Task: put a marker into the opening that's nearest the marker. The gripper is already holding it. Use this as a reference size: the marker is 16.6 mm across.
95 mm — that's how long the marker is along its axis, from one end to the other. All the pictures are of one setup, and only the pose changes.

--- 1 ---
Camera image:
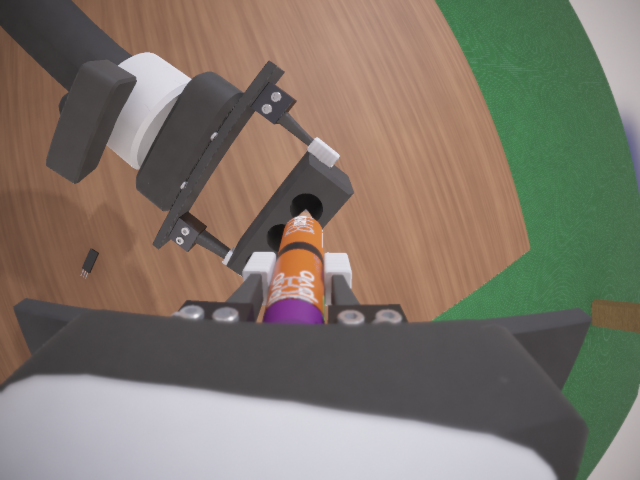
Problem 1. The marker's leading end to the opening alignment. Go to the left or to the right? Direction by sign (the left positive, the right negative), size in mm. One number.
0

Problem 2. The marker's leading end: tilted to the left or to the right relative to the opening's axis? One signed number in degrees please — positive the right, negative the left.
0.0

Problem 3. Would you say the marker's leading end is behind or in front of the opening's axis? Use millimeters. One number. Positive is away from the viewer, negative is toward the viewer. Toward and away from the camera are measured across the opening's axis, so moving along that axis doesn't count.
0

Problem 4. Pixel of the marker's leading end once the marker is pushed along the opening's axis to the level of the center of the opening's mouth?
(306,209)

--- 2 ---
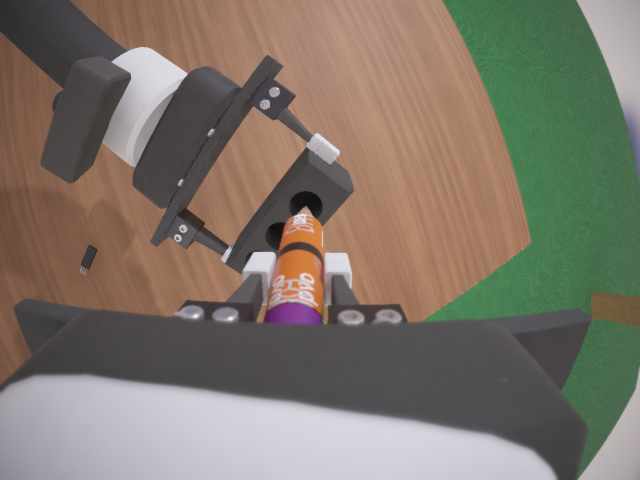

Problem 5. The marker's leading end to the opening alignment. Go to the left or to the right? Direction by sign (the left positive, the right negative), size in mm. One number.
0

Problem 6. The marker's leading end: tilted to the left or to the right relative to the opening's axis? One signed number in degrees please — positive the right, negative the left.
0.0

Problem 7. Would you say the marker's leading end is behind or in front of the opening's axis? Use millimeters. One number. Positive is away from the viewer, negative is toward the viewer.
0

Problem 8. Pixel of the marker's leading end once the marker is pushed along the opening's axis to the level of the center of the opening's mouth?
(305,207)
